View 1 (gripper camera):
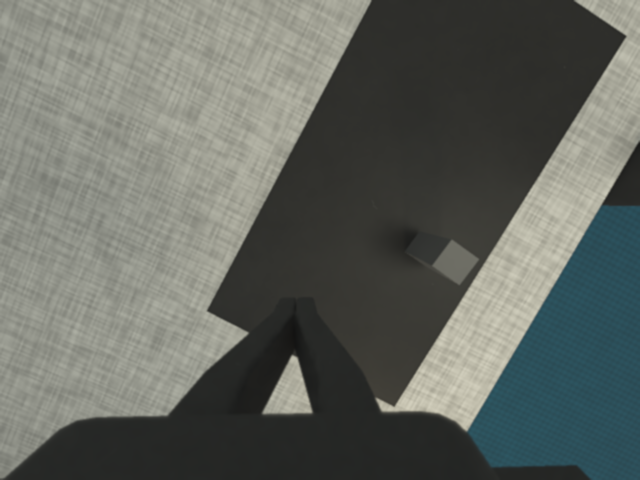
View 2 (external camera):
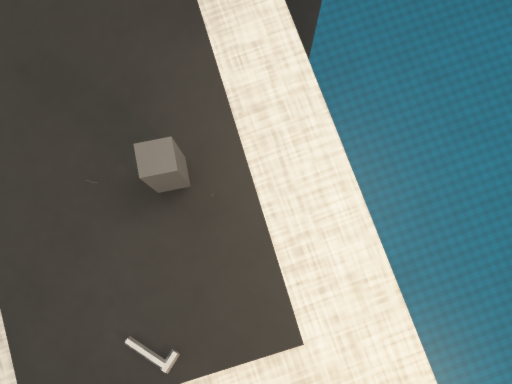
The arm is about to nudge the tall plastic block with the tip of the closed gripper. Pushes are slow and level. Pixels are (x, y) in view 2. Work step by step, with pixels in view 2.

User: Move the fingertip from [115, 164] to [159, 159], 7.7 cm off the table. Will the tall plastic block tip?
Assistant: Center of mass: [164, 166]
The push is 7.7 cm up, and the edge of the base is 1.8 cm past the center of mass.
Tipping takes table friction over about 0.2, and most tables have more.
Answer: Yes
